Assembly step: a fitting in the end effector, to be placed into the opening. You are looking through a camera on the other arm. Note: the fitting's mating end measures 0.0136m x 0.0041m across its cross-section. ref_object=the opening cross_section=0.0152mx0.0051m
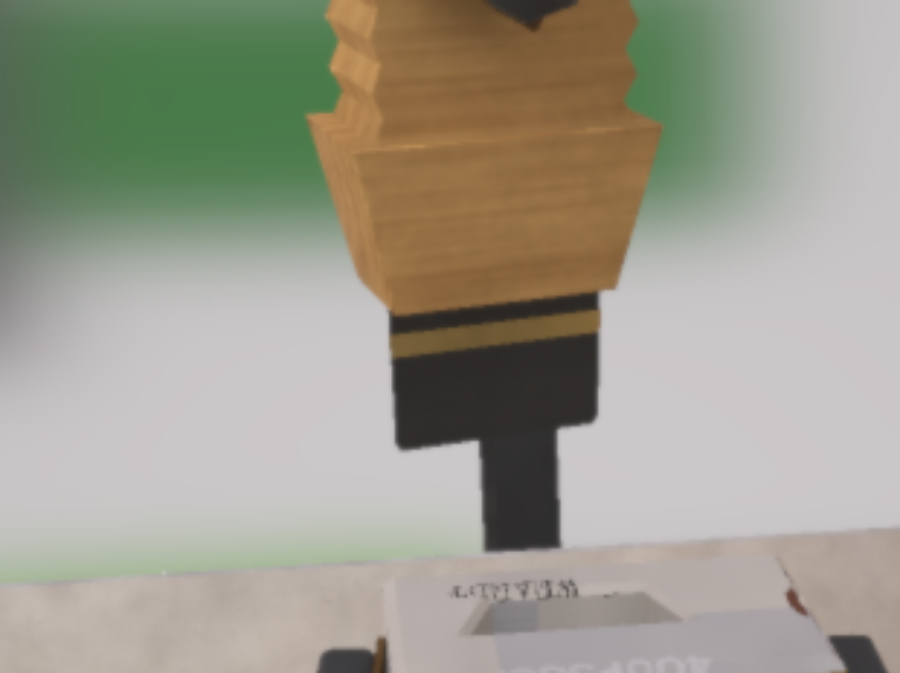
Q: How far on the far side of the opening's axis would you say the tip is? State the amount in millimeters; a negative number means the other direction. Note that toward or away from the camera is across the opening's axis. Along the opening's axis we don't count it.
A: 0
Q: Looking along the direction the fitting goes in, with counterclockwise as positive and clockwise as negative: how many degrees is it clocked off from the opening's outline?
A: 13°
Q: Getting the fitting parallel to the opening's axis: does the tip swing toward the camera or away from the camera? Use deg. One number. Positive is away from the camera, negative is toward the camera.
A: 0
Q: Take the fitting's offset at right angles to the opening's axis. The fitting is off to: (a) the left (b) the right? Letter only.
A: a
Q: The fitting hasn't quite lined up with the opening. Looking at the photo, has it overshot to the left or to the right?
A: It has overshot to the left.
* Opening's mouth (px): (573, 607)
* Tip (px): (488, 427)
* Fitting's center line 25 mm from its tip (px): (479, 9)
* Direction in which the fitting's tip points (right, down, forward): [0.01, 0.86, 0.52]
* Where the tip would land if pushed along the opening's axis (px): (492, 607)
